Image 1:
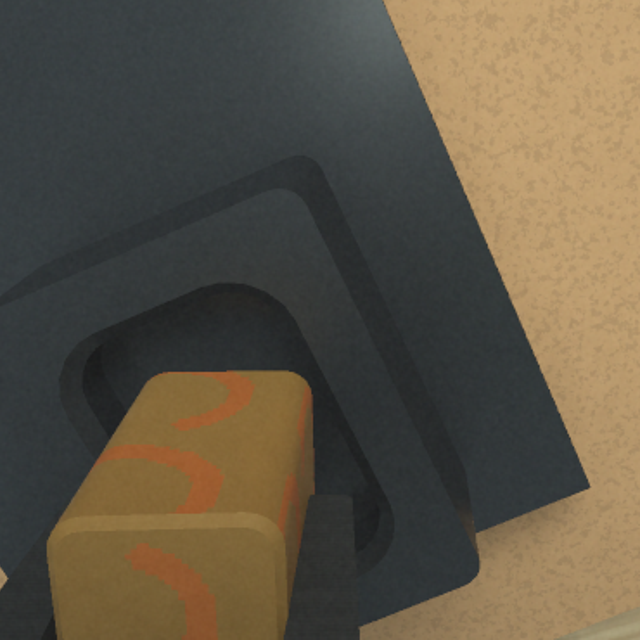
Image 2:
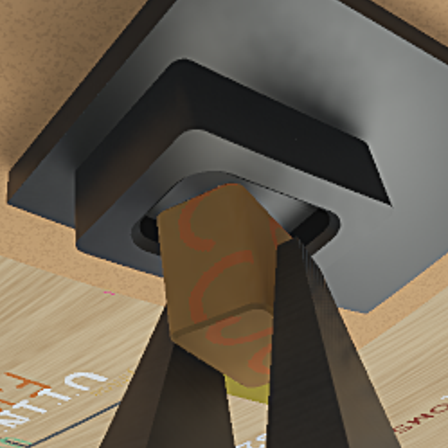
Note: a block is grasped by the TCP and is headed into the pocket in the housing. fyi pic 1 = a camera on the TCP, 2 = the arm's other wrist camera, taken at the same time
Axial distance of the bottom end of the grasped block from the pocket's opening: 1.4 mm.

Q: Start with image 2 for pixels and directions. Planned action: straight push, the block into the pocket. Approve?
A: No. Roll the block 24° anticlockwise, as seen from its back end. Shift the block 2.2 mm further from the camera. Then push it straight in.
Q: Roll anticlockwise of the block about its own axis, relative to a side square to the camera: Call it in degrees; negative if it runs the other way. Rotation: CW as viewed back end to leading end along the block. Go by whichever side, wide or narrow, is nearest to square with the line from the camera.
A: 22
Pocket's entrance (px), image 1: [233, 461]
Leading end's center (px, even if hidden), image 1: [234, 493]
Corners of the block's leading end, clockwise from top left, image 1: [149, 376], [305, 373], [311, 601], [168, 605]
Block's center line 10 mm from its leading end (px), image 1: [212, 566]
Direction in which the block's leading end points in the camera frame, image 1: [-0.06, -0.25, 0.97]
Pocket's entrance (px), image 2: [238, 232]
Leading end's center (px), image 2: [231, 232]
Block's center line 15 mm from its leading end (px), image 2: [247, 312]
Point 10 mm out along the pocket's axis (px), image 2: [249, 283]
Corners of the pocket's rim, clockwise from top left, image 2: [128, 239], [200, 169], [344, 222], [269, 283]
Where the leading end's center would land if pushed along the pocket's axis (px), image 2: [230, 226]
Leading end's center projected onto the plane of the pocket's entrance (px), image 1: [236, 485]
